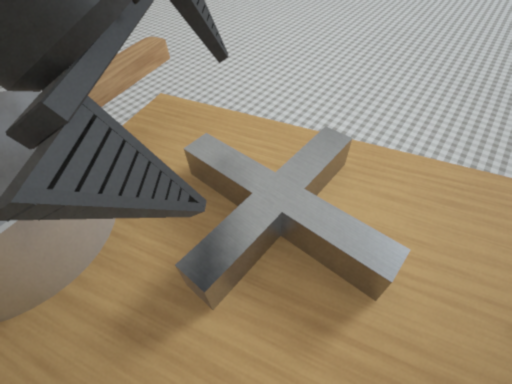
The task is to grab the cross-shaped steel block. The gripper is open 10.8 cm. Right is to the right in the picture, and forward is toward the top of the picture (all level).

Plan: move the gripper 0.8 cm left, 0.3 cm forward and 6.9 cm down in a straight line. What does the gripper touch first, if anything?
The cross-shaped steel block
